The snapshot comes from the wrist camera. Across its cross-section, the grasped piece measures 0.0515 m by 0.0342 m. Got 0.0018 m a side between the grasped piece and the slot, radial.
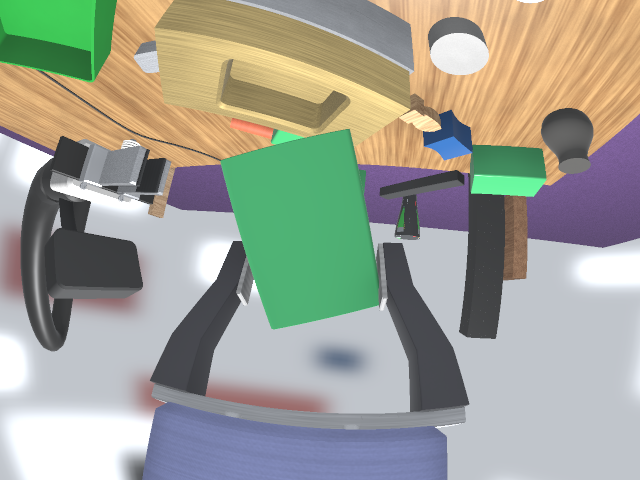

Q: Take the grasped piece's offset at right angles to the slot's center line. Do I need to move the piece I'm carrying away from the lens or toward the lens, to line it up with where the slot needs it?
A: I need to move it away from the lens.
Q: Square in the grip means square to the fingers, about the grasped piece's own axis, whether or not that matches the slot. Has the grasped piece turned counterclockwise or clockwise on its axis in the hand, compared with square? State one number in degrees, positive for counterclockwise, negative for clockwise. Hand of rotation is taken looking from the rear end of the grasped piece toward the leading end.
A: -9
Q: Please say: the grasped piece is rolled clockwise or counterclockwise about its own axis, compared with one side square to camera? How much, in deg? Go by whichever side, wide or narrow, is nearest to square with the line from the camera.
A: 2 deg counterclockwise
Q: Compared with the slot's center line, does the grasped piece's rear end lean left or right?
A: right
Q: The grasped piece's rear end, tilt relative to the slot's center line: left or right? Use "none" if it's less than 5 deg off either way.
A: right
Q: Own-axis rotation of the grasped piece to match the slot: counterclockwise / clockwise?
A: clockwise
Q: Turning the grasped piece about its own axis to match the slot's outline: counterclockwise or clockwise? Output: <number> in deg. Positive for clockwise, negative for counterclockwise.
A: +21
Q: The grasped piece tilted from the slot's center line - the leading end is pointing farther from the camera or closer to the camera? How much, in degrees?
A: 20 deg closer
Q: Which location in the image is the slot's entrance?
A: (278, 100)
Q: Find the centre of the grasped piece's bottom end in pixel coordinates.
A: (286, 146)
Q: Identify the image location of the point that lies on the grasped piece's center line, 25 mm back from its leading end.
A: (299, 201)
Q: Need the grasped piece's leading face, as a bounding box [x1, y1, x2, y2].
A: [218, 128, 350, 161]
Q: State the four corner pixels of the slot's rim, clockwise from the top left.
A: (227, 60), (349, 99), (316, 133), (218, 106)
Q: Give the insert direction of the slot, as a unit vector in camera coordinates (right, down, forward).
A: [0.13, -0.98, 0.14]
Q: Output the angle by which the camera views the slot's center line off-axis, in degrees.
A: 55
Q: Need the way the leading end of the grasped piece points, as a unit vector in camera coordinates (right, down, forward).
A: [-0.22, -0.94, -0.27]
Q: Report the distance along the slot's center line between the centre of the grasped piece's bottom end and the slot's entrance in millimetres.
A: 24 mm
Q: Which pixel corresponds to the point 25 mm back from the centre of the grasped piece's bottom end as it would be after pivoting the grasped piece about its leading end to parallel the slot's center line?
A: (275, 200)
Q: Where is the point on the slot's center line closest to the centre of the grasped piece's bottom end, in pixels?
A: (267, 144)
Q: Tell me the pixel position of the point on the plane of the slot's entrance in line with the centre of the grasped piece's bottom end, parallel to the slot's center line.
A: (295, 101)
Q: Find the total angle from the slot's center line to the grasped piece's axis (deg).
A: 31
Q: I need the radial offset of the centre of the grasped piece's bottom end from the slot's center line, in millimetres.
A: 8
